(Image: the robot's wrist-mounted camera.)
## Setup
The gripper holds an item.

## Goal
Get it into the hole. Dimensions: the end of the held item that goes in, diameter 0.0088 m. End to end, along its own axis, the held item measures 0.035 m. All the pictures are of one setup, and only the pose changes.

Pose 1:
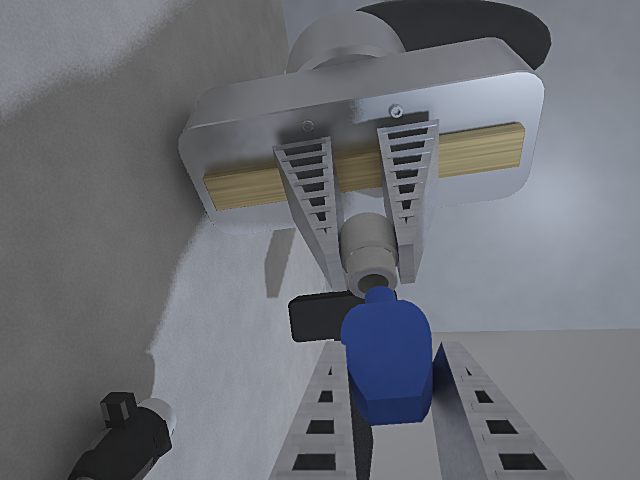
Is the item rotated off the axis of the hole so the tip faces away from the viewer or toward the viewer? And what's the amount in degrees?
away, 2°
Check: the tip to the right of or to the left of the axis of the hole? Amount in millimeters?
right, 1.5 mm
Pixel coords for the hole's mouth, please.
[373, 284]

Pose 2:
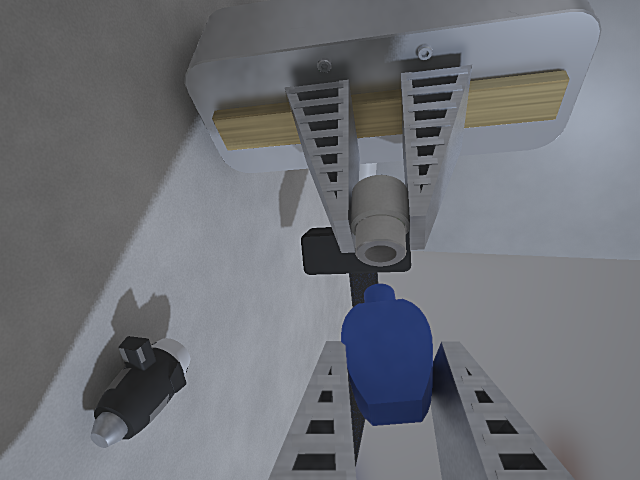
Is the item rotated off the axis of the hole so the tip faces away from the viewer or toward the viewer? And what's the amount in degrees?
away, 11°
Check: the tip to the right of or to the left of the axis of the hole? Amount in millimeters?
left, 0.7 mm
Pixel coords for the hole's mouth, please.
[380, 254]

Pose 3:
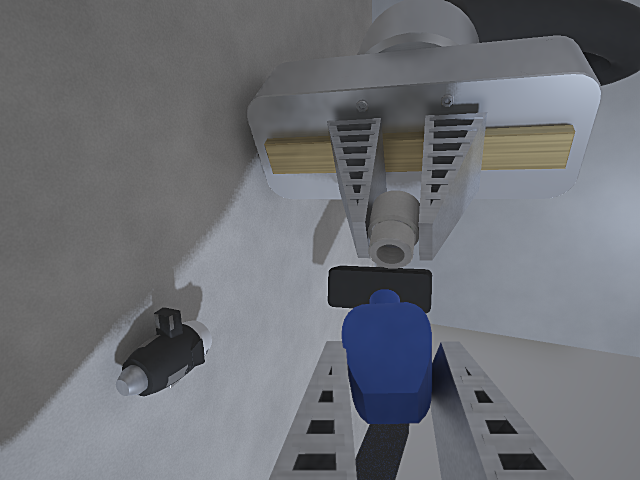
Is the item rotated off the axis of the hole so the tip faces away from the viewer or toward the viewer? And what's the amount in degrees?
away, 9°
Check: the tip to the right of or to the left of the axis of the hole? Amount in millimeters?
right, 0.1 mm
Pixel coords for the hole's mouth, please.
[390, 254]

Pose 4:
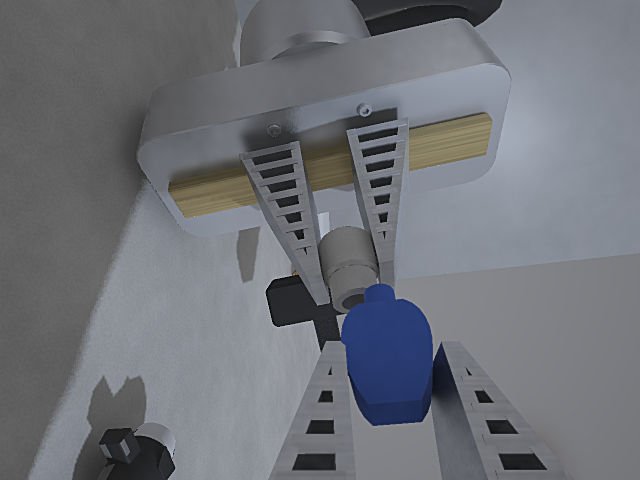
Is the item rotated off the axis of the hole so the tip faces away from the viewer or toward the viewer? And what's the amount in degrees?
away, 7°
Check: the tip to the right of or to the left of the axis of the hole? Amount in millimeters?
right, 6.9 mm
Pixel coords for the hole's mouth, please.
[357, 302]

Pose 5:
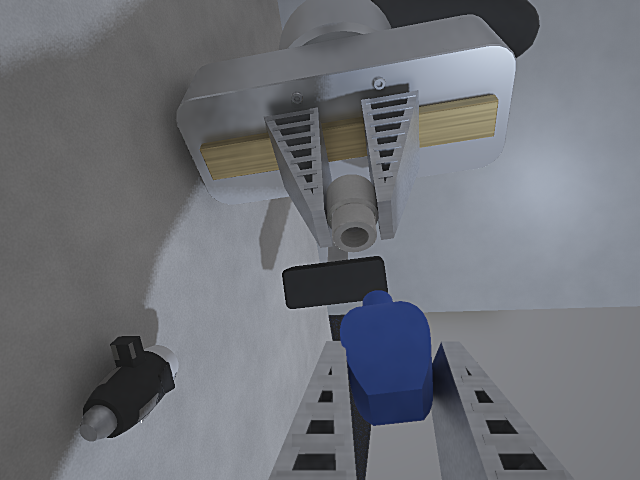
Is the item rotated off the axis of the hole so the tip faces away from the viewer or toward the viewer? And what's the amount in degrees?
away, 9°
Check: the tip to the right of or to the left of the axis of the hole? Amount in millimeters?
right, 4.6 mm
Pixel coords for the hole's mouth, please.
[354, 237]

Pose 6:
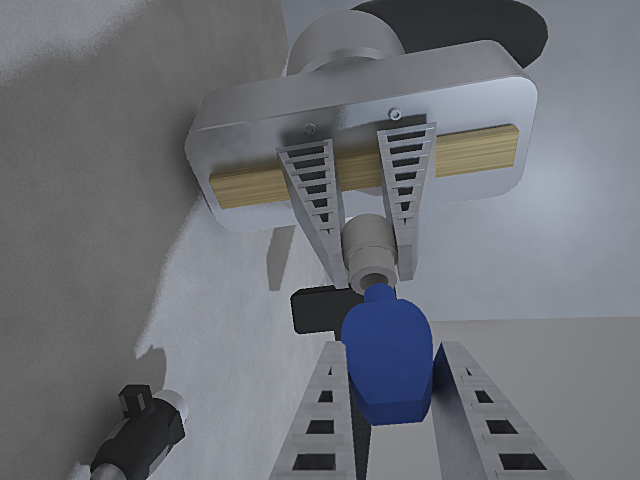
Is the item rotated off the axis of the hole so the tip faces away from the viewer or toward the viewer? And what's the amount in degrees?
0°
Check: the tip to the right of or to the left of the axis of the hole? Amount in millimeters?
right, 1.1 mm
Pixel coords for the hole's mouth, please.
[373, 282]

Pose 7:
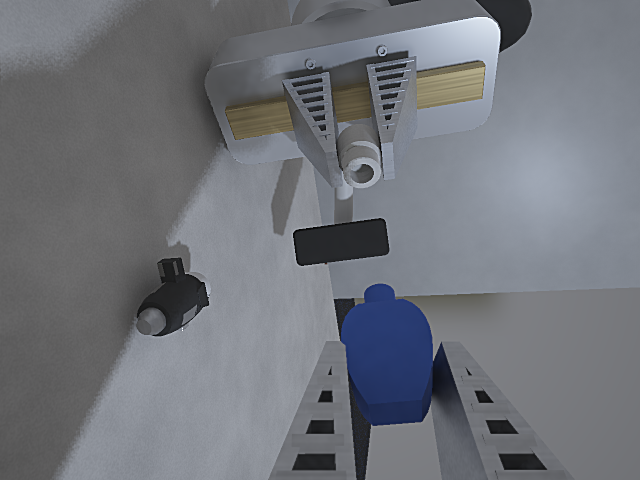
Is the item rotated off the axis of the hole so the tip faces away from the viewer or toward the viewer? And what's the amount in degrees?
0°
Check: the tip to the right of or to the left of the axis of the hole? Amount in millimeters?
0.0 mm
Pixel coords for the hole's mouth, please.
[362, 173]
